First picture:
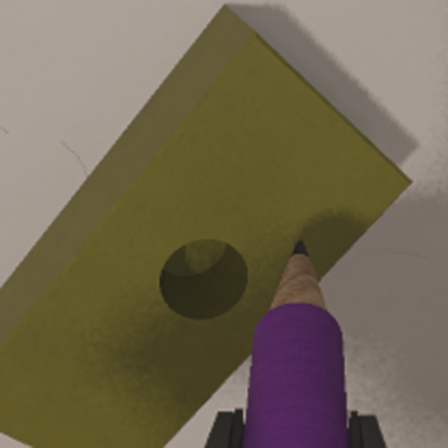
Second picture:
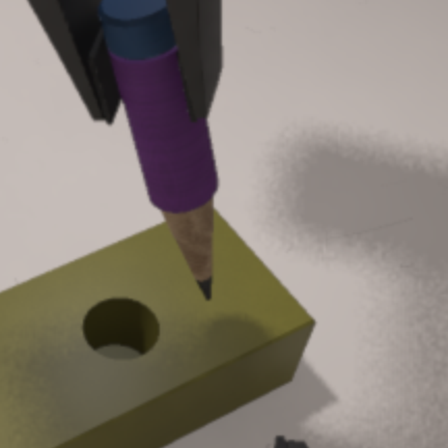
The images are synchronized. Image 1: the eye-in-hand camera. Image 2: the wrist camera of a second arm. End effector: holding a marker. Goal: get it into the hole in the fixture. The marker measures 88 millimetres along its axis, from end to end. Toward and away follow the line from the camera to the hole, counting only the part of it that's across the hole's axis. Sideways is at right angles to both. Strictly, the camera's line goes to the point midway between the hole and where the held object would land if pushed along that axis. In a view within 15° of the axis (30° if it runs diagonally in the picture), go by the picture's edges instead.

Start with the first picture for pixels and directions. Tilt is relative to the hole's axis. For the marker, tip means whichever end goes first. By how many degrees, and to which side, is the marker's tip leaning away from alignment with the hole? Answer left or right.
16 degrees, right
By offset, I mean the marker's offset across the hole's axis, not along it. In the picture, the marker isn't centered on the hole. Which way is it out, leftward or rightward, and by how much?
Rightward, 23.4 mm
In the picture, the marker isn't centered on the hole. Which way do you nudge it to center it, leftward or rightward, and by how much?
Leftward, 23.4 mm
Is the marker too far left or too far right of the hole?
right
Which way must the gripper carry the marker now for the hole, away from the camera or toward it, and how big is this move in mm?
Away from the camera, 1.3 mm.
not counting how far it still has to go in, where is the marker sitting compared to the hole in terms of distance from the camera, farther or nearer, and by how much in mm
nearer, 1.3 mm
